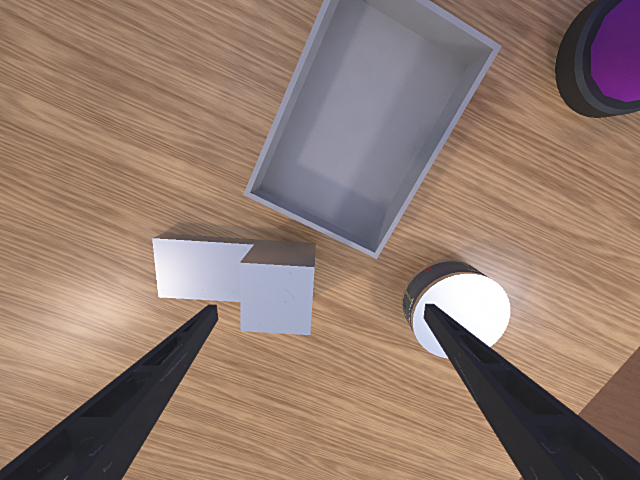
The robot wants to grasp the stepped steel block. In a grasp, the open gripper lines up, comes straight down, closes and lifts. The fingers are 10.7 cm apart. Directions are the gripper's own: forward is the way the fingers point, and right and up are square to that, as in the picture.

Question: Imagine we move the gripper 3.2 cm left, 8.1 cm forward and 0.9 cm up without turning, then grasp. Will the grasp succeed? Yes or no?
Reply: No
